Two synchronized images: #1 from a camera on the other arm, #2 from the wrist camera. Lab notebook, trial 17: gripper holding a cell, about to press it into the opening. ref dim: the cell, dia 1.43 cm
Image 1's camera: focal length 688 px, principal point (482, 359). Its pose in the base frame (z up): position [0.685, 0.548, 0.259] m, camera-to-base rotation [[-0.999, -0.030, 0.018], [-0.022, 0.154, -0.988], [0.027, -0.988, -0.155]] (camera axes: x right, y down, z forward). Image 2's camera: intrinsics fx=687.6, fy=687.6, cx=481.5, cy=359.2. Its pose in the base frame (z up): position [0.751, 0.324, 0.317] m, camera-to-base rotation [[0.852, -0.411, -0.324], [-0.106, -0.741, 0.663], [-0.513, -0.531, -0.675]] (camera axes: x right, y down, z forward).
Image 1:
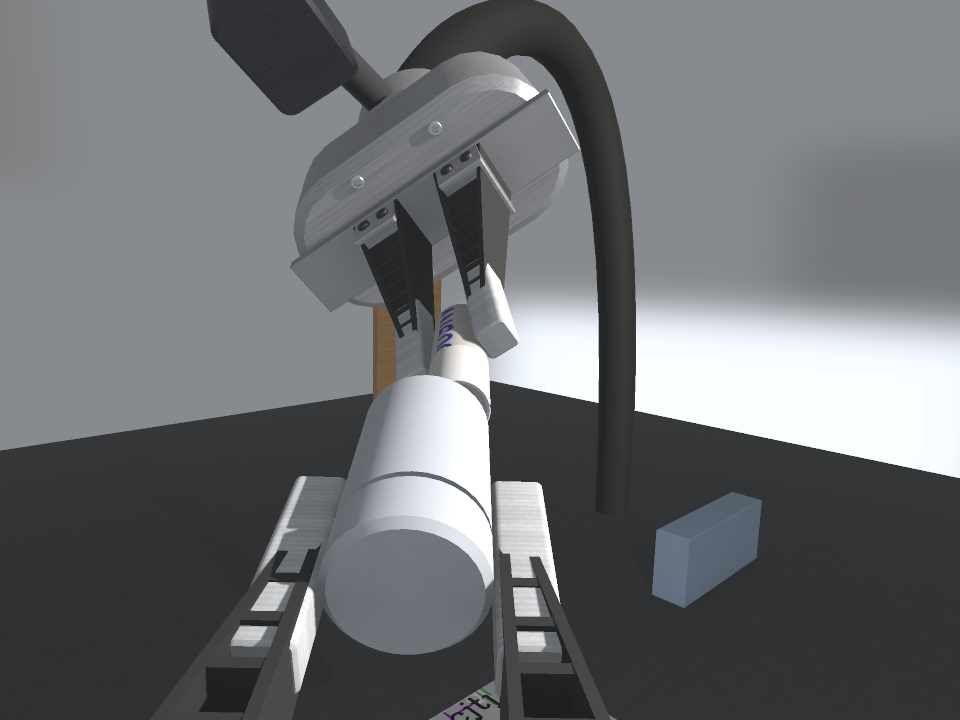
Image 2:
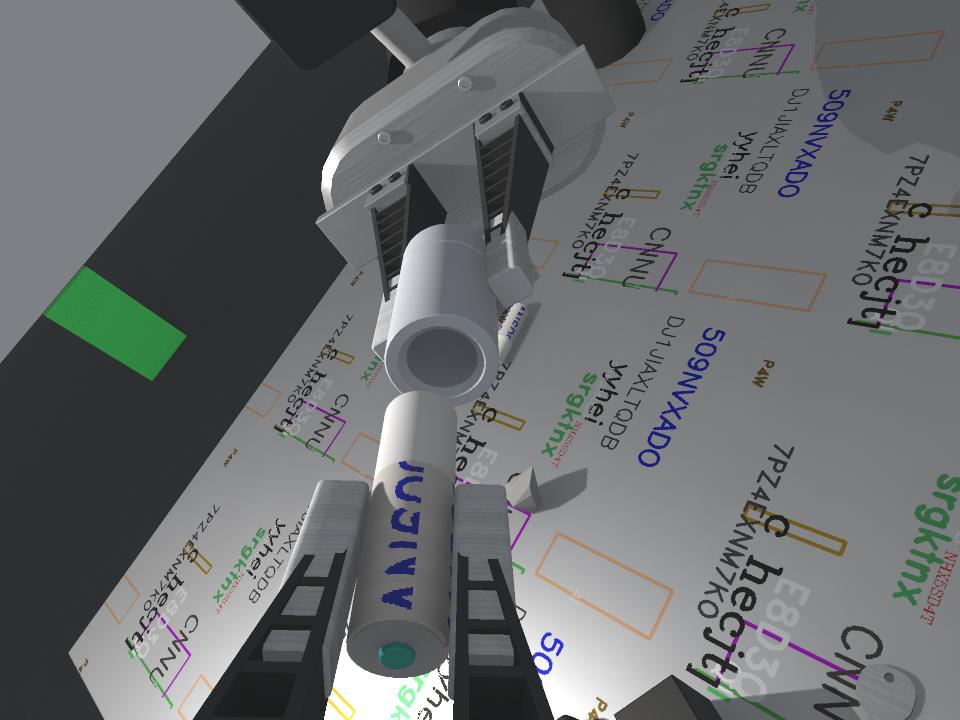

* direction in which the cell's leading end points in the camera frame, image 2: [-0.01, -0.57, 0.82]
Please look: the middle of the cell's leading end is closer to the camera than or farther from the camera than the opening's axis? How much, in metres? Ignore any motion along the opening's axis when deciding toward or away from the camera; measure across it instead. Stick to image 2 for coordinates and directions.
0.0050 m farther
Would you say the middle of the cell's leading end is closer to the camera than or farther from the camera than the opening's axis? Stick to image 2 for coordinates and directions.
farther
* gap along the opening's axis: 0.0122 m
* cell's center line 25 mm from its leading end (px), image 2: (411, 514)
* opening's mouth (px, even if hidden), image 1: (427, 430)
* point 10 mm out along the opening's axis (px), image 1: (430, 406)
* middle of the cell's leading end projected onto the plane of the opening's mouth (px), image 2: (425, 381)
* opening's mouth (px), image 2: (441, 363)
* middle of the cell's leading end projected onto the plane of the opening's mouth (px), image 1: (455, 439)
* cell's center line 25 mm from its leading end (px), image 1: (459, 363)
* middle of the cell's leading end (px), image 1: (457, 410)
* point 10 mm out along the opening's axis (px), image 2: (439, 392)
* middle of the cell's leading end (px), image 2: (421, 418)
